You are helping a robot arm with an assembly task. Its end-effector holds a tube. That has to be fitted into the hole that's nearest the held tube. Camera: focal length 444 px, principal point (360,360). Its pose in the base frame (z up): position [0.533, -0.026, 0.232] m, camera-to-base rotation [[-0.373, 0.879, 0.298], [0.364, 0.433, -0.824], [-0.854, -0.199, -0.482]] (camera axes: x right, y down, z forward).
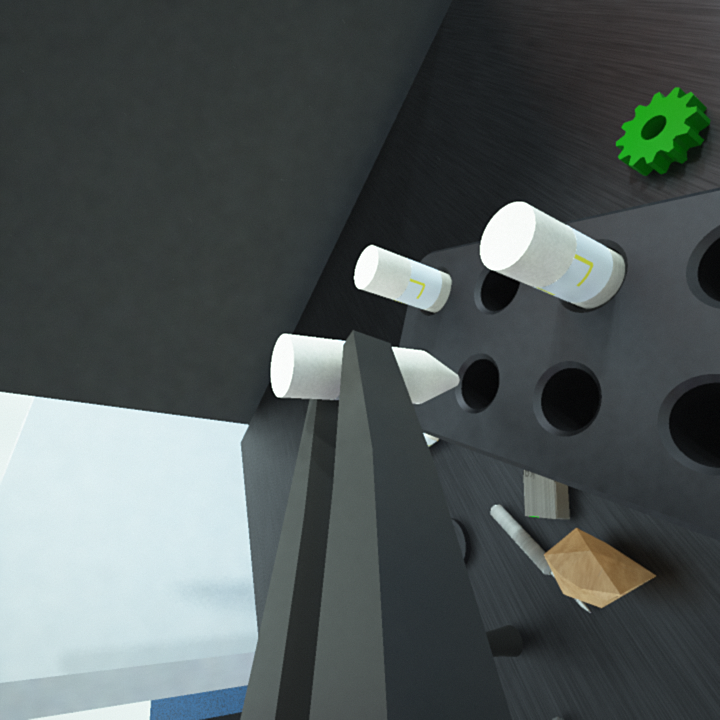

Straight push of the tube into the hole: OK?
No. Tilt the tube's tail end 6 degrees toward the top of the picture, pivoting on its leading end. Move the tube 1 mm toward the top of the picture and 1 mm to the far side. Then slide it straight in.
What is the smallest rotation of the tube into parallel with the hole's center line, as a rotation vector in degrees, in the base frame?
[3, -6, 0]
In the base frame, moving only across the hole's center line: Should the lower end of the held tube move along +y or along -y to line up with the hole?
-y
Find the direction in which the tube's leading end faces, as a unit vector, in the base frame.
[-0.10, -0.06, -0.99]
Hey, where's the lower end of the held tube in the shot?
(454,380)
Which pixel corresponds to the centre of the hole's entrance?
(476,383)
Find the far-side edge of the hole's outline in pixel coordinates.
(458,379)
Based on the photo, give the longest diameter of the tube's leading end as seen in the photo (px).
13
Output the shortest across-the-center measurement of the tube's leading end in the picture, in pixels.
9
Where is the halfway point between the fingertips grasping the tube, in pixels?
(348,365)
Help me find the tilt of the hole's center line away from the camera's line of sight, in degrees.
46
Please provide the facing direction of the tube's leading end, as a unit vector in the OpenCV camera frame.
[0.86, 0.09, 0.50]
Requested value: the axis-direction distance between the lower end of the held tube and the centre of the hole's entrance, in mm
11
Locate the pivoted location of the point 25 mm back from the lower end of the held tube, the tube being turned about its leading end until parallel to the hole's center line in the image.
(396,366)
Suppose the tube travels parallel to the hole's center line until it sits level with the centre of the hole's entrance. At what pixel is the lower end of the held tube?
(477,385)
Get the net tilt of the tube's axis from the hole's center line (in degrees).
6
